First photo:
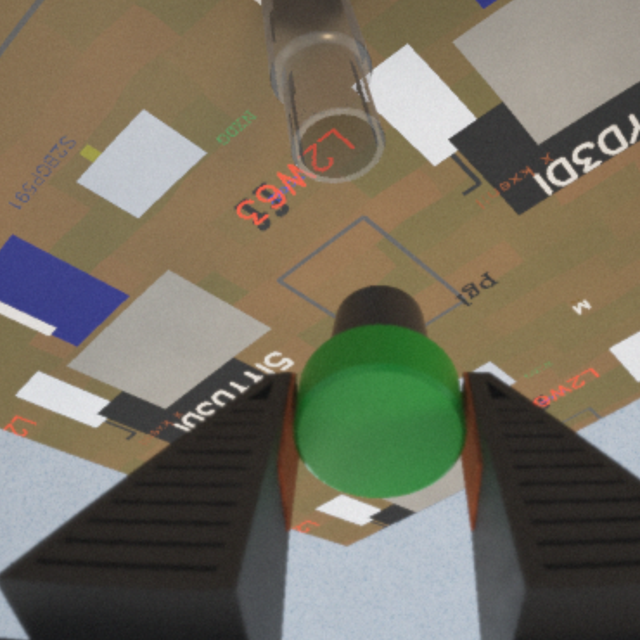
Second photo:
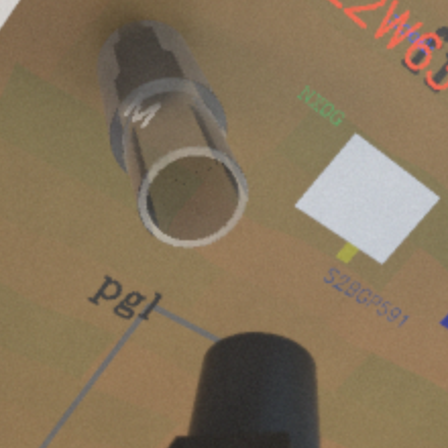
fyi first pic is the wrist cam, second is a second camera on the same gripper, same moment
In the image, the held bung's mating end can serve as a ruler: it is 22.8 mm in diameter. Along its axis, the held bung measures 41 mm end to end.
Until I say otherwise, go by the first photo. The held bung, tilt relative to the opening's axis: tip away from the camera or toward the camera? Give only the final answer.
Away
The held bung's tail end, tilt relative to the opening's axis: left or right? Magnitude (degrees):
Left, 6°
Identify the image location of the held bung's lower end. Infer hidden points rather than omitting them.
(379, 324)
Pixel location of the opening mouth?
(338, 147)
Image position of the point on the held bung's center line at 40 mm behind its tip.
(379, 437)
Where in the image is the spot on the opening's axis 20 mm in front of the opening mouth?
(348, 188)
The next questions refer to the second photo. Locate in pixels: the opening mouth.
(193, 199)
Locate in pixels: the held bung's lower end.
(259, 369)
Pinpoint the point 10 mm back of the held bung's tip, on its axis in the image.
(255, 415)
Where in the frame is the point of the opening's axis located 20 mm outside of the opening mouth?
(207, 237)
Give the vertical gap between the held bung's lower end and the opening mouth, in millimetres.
69.4 mm
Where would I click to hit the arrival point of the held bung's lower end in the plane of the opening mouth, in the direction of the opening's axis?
(193, 199)
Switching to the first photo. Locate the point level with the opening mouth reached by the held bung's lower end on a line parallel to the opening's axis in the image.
(338, 147)
